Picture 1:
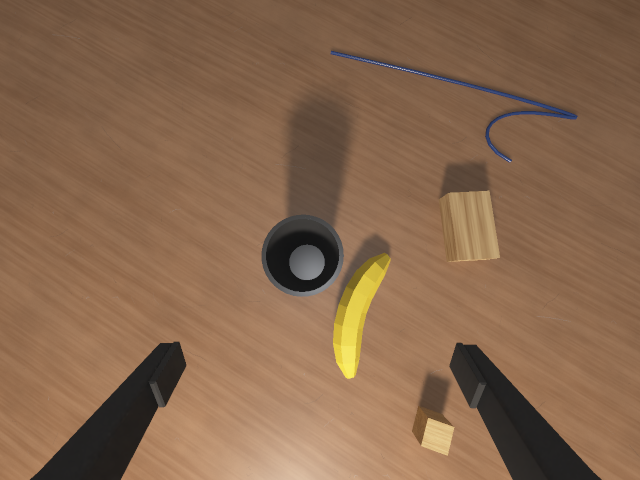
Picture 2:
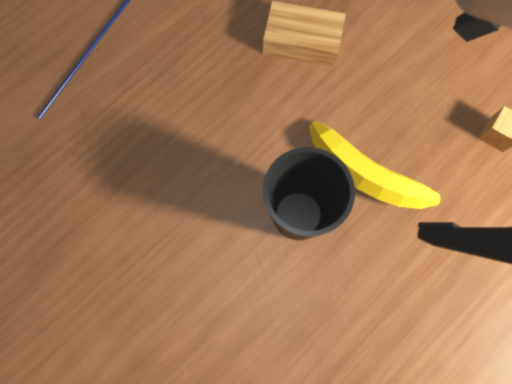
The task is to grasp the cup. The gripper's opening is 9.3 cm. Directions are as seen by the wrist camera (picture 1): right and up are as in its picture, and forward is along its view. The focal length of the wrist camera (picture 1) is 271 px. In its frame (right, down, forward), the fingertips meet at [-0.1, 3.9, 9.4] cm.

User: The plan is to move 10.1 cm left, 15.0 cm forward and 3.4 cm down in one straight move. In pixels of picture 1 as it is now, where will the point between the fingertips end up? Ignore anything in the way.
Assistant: [207, 321]

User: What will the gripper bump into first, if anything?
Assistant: Nothing

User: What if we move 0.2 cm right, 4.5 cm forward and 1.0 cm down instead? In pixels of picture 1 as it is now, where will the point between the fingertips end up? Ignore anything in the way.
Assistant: [323, 337]

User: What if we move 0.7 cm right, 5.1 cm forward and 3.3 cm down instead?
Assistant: [332, 374]
